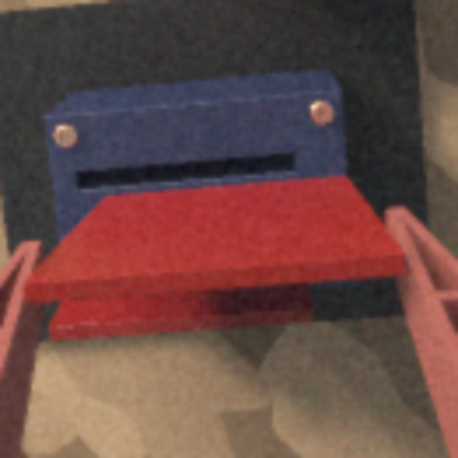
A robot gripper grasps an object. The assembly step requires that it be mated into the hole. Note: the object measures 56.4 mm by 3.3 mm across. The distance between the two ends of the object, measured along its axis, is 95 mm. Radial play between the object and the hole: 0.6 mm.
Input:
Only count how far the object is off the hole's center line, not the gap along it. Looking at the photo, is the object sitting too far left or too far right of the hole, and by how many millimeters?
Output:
Too far right, 11.1 mm
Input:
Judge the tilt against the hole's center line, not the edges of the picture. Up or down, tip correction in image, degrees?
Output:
Up 6°
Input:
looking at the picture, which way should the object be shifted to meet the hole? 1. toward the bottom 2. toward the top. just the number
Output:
1
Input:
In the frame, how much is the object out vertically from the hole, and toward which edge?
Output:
1.5 mm, toward the top edge
